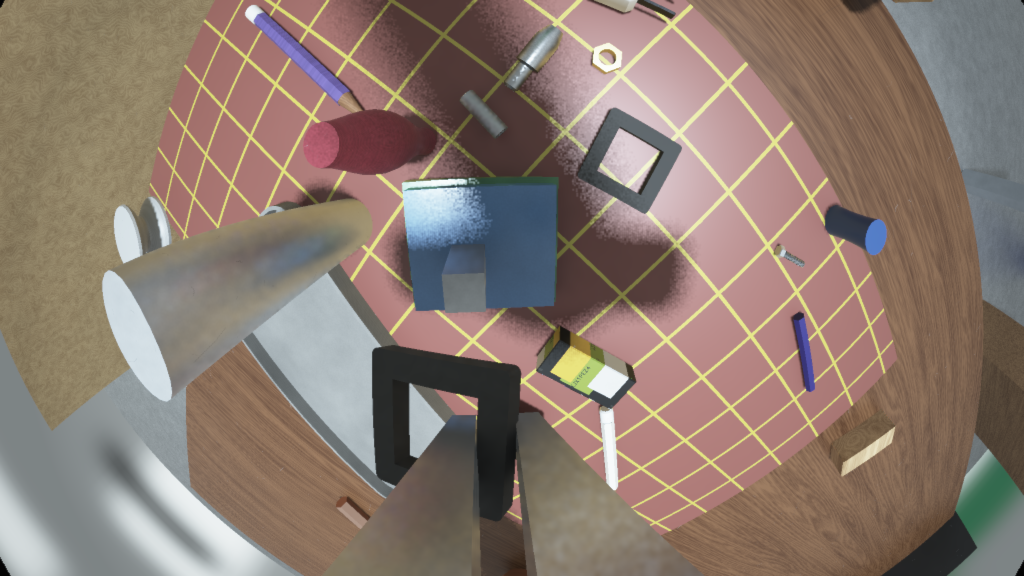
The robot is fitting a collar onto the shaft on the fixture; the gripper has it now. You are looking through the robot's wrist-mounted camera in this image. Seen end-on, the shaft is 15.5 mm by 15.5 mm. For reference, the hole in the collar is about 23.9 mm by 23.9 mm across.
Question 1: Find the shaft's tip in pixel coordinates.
(464, 293)
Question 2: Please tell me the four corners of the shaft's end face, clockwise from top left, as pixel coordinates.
(441, 274), (484, 273), (486, 311), (445, 313)
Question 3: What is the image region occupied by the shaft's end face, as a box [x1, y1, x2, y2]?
[441, 273, 486, 313]
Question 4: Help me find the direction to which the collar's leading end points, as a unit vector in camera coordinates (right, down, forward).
[0.37, 0.04, 0.93]
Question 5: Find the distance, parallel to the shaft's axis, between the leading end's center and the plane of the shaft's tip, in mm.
56 mm
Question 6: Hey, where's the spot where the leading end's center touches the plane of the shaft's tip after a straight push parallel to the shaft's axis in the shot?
(459, 325)
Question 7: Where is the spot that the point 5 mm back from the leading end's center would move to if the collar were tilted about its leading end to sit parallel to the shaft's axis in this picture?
(445, 440)
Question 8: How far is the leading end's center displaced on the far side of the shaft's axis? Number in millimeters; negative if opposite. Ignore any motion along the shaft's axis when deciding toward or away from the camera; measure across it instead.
13
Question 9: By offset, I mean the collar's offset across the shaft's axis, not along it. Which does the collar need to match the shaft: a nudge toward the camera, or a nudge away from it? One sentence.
It needs a nudge toward the camera.
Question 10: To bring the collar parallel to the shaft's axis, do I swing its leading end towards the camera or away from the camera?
Towards
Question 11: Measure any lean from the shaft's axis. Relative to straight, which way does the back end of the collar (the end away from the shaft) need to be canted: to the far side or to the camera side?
Far side
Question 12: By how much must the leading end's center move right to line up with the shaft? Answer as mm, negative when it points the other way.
0
